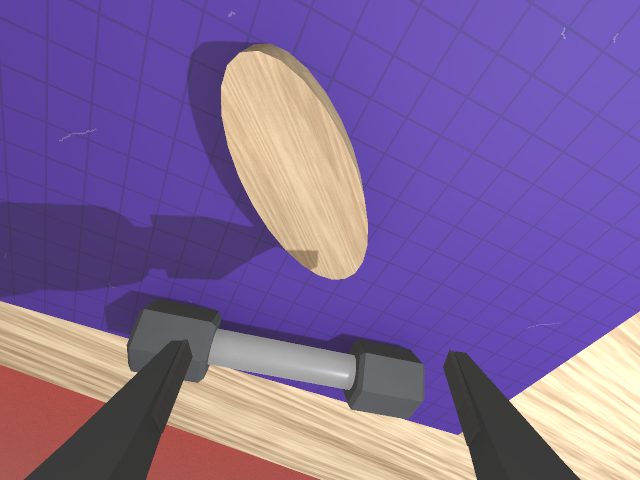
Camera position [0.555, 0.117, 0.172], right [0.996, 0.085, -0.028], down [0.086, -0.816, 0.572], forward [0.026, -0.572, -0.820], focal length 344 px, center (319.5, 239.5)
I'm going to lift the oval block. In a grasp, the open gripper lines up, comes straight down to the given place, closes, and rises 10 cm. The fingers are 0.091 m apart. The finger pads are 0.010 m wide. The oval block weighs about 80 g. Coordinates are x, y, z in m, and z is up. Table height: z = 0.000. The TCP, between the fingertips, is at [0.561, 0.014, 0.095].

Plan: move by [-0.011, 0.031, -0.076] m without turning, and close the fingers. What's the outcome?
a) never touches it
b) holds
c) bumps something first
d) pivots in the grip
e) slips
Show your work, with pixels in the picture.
Open fingertips: [212, 176] and [399, 183]
Their height above the table: 0.019 m
Way in: clear.
The fingers overlap it by 0.009 m from their tips.
Width at the pads: 0.057 m
Once gripped, the pads press on it about 15° from head-on.
Weight: about 80 g
Center of mass: [304, 175], 0.000 m horizontally from the middle of where it's gripped
The pads can hold that.
Answer: b

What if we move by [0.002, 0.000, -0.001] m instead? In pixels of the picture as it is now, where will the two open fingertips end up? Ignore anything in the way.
[198, 345] and [451, 356]

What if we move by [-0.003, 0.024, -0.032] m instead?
[201, 239] and [433, 248]

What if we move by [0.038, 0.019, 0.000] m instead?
[299, 319] and [577, 330]
